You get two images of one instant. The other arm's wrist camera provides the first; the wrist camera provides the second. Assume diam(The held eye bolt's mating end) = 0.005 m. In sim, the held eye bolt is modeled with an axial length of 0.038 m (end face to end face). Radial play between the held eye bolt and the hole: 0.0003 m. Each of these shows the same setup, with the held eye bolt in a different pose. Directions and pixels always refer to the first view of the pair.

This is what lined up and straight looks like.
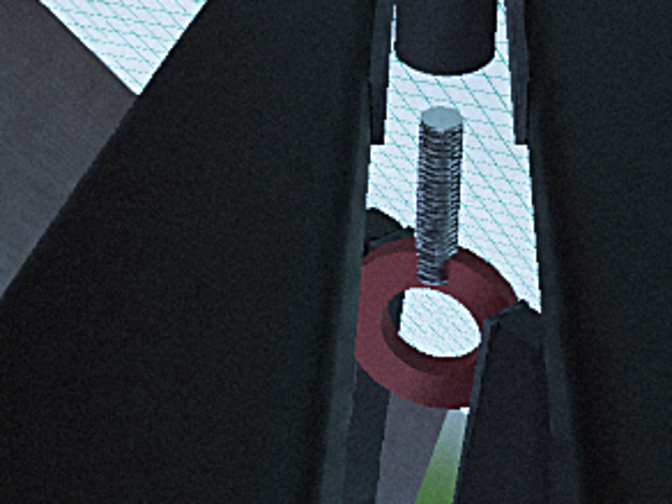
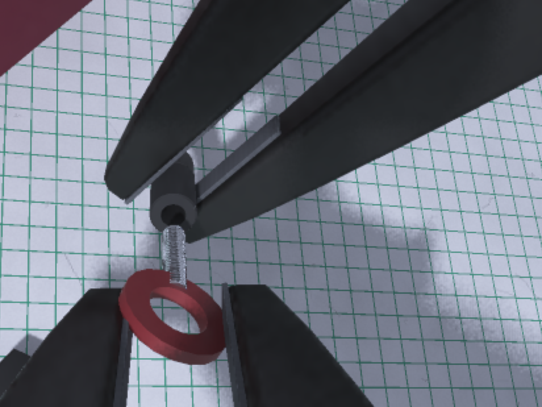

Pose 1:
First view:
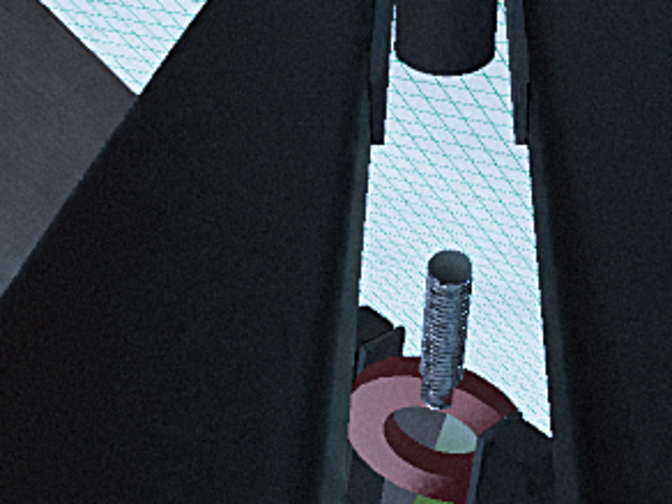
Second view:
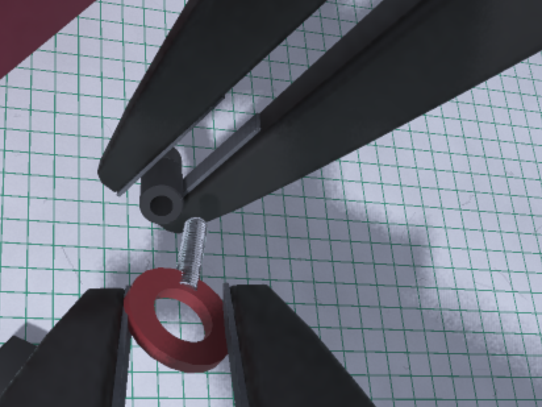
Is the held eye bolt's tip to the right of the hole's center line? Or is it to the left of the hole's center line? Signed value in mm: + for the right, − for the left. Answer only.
2
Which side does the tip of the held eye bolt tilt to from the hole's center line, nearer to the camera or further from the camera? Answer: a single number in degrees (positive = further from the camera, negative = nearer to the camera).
-11
